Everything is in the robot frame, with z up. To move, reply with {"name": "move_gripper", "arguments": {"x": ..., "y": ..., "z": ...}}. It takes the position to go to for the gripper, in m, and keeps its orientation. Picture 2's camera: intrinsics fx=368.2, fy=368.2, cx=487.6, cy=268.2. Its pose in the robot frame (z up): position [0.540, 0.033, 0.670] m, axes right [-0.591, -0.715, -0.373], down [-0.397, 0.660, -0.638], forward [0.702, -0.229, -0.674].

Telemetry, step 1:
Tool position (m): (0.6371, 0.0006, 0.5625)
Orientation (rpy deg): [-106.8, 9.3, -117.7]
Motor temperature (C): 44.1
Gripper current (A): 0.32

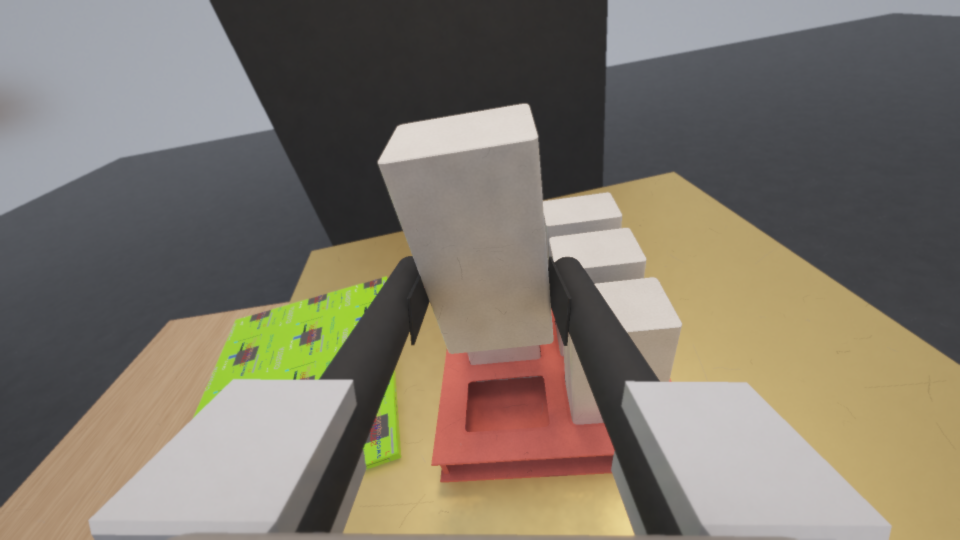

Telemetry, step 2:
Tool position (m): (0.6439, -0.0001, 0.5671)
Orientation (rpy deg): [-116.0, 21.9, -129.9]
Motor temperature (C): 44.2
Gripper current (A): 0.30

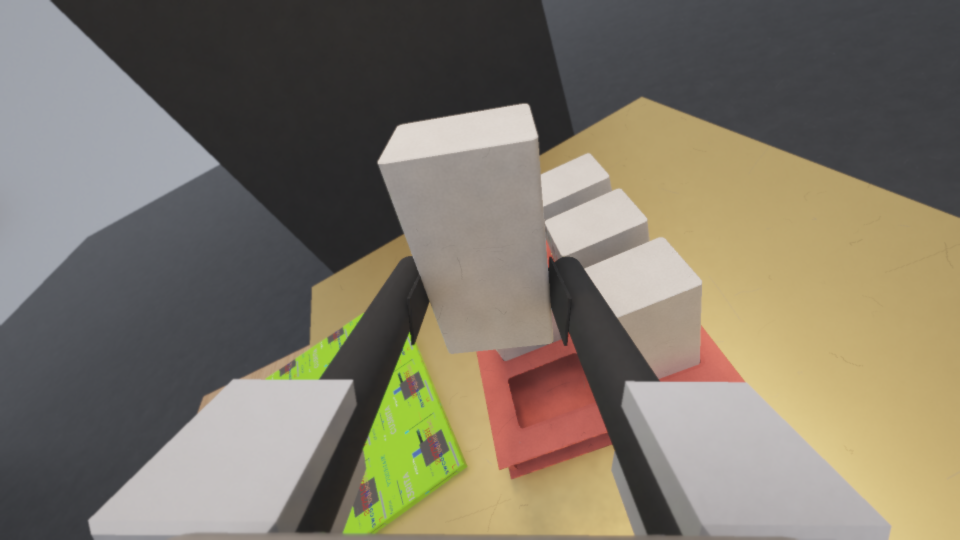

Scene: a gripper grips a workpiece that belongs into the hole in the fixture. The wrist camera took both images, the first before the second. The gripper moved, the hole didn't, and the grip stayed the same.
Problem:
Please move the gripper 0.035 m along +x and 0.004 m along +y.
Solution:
{"name": "move_gripper", "arguments": {"x": 0.6789, "y": 0.0039, "z": 0.5671}}
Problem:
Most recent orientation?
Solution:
[-116.0, 21.9, -129.9]
